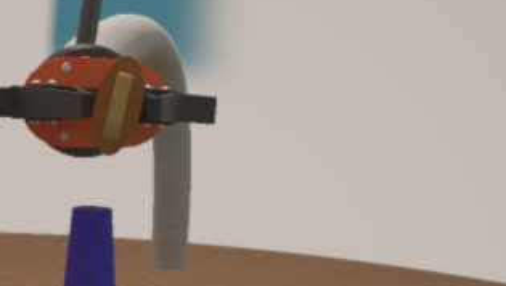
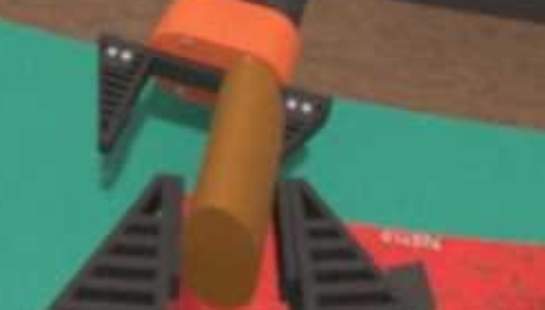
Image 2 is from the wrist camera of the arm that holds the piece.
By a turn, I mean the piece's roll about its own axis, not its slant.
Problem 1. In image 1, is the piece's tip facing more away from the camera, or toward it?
toward
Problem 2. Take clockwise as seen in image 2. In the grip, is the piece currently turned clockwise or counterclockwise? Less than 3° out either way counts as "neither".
counterclockwise
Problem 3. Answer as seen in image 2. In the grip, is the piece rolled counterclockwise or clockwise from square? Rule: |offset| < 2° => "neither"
counterclockwise
